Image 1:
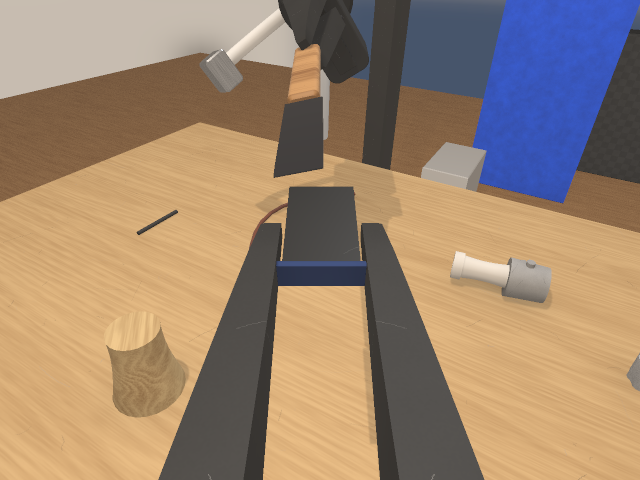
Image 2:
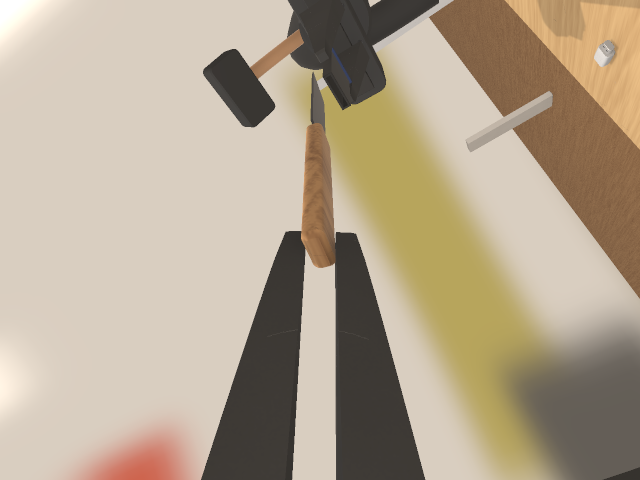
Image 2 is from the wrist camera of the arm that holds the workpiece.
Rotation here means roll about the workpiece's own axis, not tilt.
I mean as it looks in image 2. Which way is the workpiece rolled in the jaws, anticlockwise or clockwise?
anticlockwise
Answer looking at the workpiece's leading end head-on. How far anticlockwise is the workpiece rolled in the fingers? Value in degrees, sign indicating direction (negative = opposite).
-20.2
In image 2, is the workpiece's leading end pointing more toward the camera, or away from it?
away
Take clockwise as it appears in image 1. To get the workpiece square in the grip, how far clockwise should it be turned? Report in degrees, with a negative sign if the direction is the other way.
-20.2
